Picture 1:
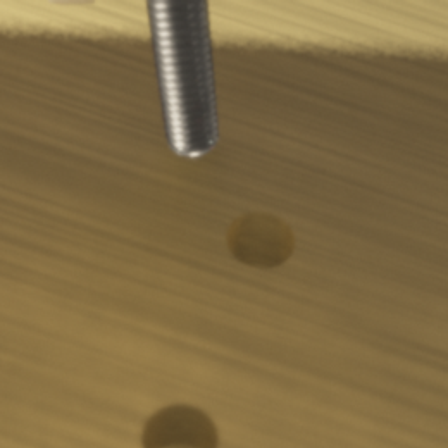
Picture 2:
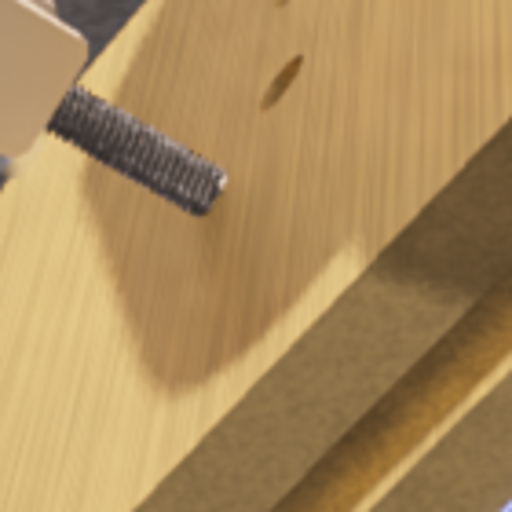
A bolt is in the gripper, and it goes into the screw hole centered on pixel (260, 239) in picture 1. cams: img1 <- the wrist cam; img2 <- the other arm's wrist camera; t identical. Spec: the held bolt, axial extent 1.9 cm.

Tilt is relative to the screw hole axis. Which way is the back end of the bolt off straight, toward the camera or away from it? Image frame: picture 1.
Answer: Away from the camera, by 4°.
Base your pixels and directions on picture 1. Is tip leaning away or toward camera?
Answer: toward
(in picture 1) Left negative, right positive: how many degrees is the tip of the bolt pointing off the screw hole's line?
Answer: 6°
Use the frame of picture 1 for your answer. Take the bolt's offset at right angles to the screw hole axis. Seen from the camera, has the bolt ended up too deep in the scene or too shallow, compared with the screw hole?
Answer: Too deep
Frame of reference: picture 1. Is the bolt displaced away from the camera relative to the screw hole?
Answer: Yes
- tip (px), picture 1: [192, 138]
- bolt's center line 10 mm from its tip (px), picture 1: [178, 15]
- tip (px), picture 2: [211, 194]
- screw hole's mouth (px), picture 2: [280, 83]
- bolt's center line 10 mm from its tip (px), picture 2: [88, 123]
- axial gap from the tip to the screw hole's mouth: 0.4 mm
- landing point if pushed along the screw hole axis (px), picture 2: [216, 197]
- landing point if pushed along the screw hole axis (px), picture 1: [192, 142]
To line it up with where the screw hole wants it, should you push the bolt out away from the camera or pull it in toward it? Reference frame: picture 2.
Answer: Push out
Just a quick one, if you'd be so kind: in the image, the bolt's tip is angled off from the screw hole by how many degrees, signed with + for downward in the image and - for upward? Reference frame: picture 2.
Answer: -5°
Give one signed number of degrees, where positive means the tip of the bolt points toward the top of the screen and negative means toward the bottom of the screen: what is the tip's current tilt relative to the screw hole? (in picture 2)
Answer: 5
